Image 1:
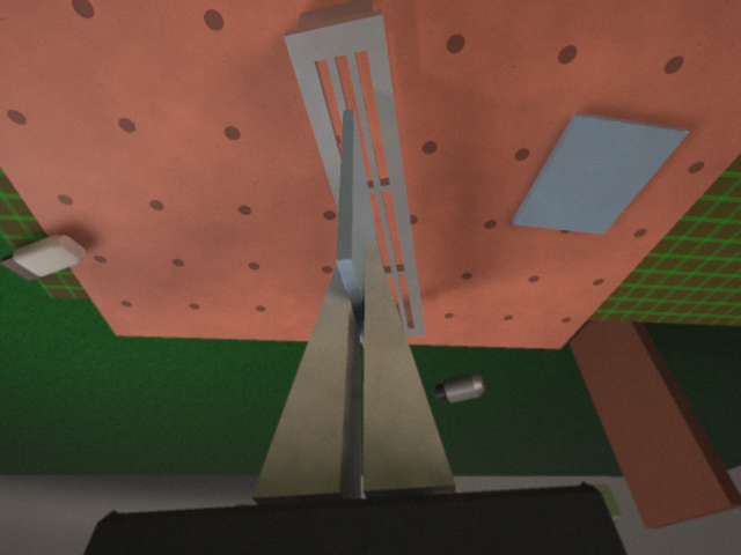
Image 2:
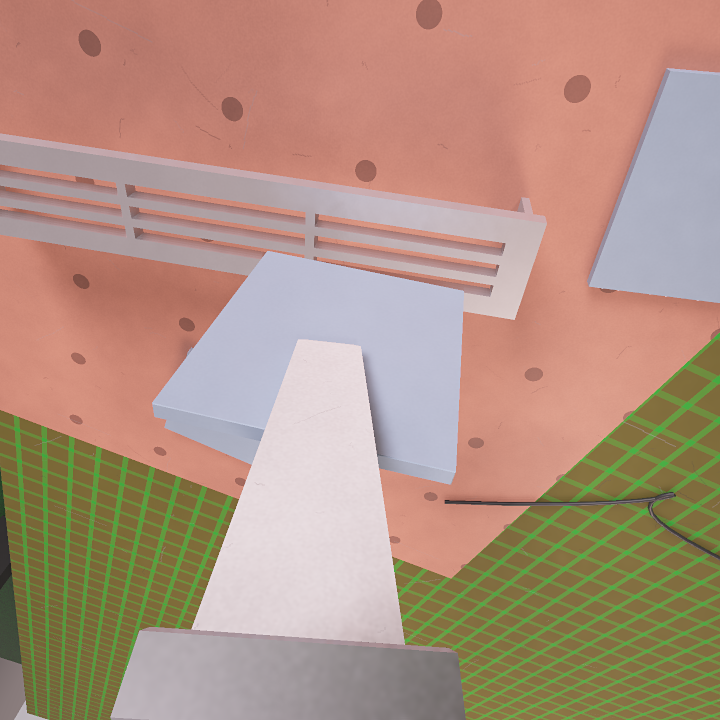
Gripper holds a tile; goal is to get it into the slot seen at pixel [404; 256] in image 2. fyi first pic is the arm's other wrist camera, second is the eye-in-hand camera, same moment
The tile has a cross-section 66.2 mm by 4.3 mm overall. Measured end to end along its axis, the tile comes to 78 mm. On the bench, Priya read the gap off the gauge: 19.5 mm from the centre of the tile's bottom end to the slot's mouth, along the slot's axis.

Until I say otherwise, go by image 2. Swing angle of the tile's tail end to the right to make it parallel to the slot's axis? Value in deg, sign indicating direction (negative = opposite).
+1
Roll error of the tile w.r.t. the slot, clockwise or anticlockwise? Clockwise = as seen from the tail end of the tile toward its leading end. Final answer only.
clockwise
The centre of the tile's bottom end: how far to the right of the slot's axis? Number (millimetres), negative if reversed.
-12
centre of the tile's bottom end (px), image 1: [361, 177]
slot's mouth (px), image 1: [356, 130]
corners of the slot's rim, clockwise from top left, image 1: [334, 57], [346, 54], [374, 187], [364, 189]
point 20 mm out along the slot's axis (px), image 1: [357, 155]
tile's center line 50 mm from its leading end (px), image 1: [362, 260]
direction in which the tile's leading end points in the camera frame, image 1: [-0.01, -0.77, 0.63]
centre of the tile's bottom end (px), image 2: [363, 276]
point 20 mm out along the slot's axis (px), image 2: [399, 283]
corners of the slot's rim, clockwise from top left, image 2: [314, 235], [499, 265], [496, 277], [313, 247]
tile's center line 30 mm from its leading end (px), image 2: [345, 324]
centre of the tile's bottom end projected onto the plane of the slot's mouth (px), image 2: [372, 249]
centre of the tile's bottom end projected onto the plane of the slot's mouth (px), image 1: [360, 153]
